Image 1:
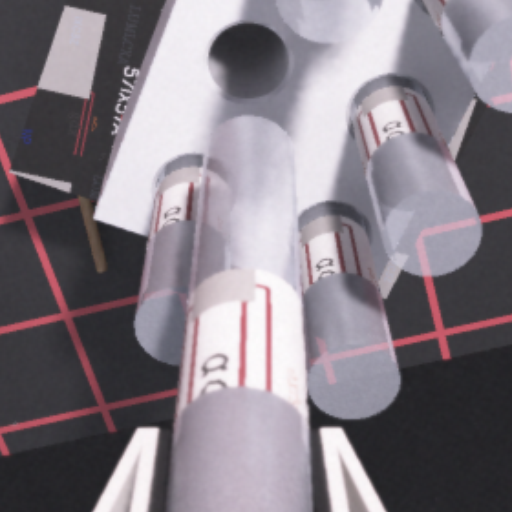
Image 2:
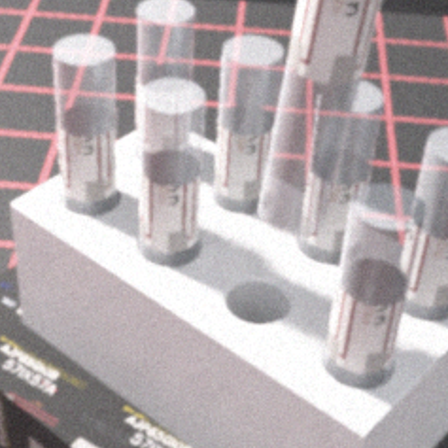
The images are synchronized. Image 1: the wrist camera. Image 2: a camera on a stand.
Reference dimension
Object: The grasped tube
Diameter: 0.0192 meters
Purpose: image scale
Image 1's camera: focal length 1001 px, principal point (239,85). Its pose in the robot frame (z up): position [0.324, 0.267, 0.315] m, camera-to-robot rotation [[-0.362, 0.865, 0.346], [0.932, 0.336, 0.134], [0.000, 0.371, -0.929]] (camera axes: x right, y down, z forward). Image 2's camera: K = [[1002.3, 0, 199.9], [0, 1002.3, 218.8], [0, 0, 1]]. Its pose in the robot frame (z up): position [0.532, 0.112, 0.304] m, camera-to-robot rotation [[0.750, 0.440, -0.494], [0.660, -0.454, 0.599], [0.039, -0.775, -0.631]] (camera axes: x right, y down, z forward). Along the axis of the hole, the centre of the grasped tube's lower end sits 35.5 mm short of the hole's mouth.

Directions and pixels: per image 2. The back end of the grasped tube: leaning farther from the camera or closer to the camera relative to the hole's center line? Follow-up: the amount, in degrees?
Closer, 2°
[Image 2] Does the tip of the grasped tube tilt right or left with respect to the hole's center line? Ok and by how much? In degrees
Left, 4°
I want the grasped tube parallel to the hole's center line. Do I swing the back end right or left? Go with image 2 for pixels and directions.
Left
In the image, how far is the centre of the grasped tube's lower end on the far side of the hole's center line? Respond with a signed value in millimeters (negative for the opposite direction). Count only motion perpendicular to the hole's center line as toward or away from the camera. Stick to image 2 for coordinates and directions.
-2
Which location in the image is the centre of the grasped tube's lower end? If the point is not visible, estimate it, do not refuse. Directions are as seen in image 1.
(249,153)
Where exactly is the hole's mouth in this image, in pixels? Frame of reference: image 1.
(248,62)
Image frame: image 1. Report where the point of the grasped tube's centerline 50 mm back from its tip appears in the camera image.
(244,304)
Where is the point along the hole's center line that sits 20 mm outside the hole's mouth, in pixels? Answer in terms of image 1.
(248,94)
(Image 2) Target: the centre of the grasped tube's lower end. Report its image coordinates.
(290,217)
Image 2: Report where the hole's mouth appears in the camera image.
(257,300)
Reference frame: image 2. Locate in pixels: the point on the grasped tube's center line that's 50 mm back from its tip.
(323,72)
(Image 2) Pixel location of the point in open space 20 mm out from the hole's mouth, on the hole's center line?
(262,251)
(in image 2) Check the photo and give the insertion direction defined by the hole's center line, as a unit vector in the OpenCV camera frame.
[-0.04, 0.77, 0.63]
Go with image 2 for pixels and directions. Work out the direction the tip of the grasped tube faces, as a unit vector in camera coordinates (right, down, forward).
[-0.11, 0.74, 0.67]
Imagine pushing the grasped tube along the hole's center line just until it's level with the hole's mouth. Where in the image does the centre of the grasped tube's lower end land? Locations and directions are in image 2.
(279,306)
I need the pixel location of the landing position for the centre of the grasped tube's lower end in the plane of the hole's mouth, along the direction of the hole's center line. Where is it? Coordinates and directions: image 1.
(247,90)
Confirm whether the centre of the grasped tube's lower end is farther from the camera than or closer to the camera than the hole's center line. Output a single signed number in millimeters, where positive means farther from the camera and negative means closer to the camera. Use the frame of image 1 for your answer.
7
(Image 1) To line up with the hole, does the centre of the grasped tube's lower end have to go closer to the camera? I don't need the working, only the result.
Yes
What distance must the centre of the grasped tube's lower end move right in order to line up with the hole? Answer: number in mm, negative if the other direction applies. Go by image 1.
0
